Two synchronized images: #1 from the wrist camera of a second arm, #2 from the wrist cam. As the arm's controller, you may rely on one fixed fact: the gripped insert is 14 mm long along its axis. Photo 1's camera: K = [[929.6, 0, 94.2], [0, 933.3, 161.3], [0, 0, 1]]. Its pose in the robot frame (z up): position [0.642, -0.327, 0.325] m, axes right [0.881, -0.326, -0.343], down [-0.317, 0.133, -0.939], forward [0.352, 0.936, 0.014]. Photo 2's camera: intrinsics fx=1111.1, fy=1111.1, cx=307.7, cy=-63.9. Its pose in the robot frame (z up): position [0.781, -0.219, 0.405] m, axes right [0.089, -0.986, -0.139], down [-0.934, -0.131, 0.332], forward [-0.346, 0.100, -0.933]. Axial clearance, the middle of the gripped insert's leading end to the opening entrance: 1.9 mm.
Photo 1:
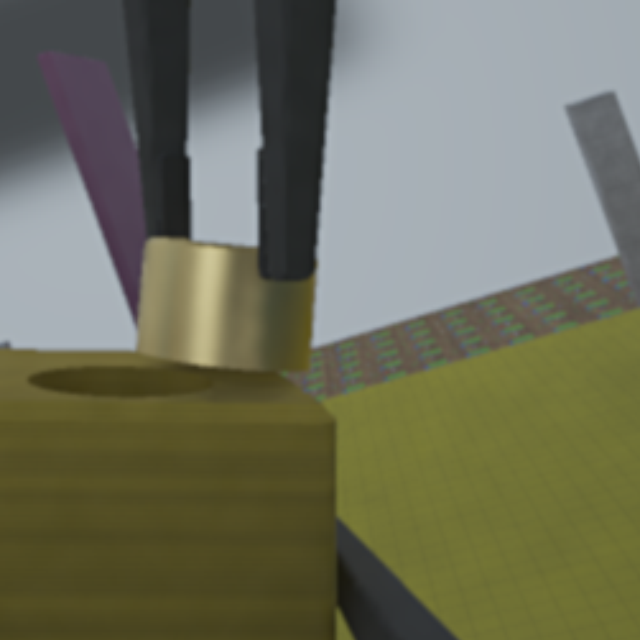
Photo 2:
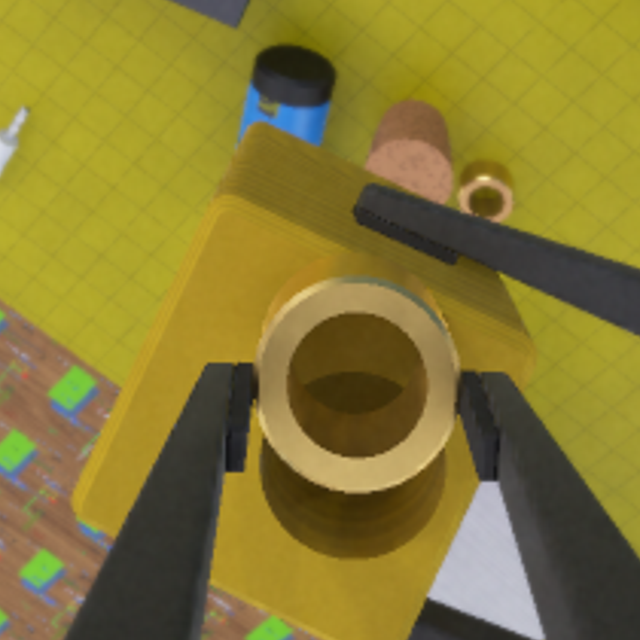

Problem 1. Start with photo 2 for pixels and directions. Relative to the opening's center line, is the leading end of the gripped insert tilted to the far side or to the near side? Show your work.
If it were straight, the gripped insert would be seen about 20° from end-on
It's seen about 15° from end-on
Its tail end leans 20 - 15 = 5° to the near side, so its leading end points to the far side
=> Far side
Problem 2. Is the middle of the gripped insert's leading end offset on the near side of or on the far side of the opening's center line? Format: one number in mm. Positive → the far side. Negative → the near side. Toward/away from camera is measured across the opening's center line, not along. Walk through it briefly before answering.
Photo 2: leading end at [354, 348], opening at [352, 465]
Photo 1: leading end at [221, 358], opening at [119, 380]
Let g be the gap along the axis, d the offset away from photo 2's camera, and s the offset to the right in photo 2
s ≈ 0.7 mm
In photo 2 it looks -12.5 mm out along the axis: 0.42 g + 0.91 d - 0.01 s = -12.5
In photo 1 it looks 3.0 mm out along the axis: 0.99 g - 0.08 d - 0.14 s = 3.0
Solving: g = 1.9 mm, d = -14.6 mm
=> -14.6
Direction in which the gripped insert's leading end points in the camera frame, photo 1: [-0.10, 0.99, -0.10]
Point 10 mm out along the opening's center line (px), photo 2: [354, 507]
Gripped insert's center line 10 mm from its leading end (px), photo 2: [356, 372]
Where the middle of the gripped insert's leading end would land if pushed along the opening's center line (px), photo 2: [353, 342]
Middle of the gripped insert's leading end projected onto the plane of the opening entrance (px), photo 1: [221, 373]
